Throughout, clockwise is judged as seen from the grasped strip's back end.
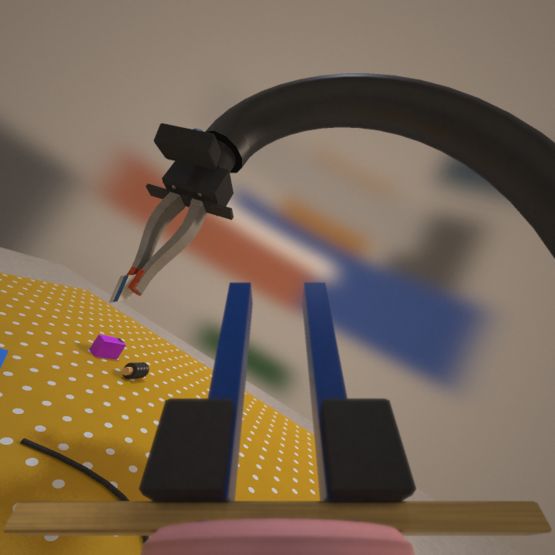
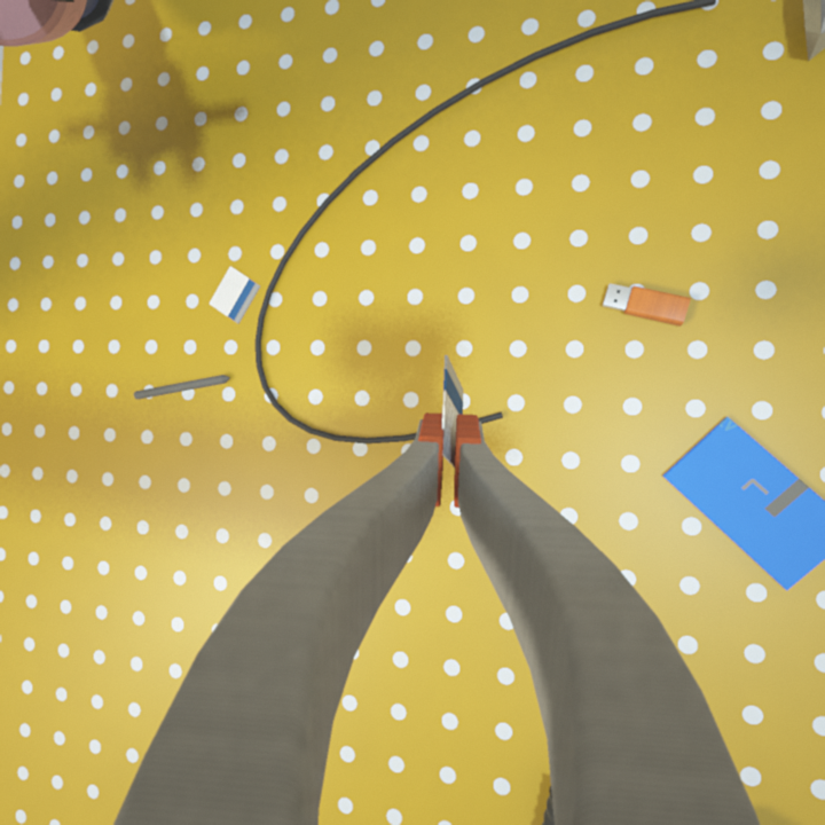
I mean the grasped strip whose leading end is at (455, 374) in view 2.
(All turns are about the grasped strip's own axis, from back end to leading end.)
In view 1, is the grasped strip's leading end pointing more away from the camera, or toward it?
toward
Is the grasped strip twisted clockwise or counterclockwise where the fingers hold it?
counterclockwise
